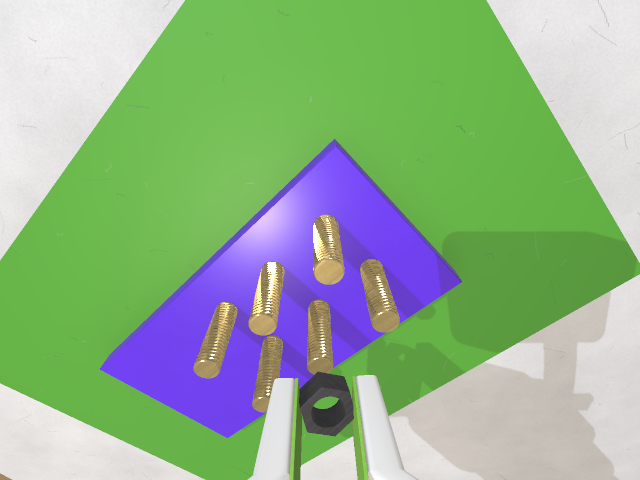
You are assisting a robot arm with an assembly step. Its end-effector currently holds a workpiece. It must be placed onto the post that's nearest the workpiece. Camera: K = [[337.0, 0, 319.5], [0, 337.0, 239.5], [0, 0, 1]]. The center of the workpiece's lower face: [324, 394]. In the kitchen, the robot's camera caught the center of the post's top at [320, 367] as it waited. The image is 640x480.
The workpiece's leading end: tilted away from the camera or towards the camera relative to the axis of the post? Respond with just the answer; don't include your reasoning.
Away
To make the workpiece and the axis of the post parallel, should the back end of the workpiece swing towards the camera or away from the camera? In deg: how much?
Away, 17°
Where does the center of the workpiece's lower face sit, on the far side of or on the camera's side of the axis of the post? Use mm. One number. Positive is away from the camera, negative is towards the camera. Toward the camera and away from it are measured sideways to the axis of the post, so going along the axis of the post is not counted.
-1.3
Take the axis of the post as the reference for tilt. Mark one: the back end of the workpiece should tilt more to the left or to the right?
left
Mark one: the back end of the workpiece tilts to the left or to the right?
right
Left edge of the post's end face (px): [307, 367]
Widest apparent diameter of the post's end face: 26 px
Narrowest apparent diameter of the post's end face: 18 px
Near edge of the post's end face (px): [319, 358]
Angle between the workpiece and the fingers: 18°
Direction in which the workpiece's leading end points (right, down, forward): [-0.14, -0.20, 0.97]
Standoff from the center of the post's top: 10.2 mm
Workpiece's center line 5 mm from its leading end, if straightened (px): [324, 411]
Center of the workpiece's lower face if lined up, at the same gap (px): [320, 397]
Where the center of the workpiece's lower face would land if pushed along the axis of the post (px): [323, 364]
